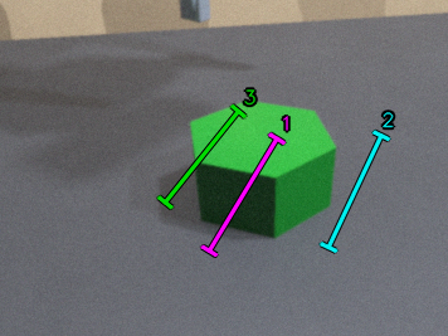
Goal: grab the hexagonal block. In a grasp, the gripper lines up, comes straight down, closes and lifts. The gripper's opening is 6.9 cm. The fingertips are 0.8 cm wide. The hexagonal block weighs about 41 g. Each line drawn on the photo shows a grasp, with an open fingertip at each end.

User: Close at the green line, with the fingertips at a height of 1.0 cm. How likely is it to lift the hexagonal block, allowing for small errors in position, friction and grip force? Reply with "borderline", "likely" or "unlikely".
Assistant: unlikely
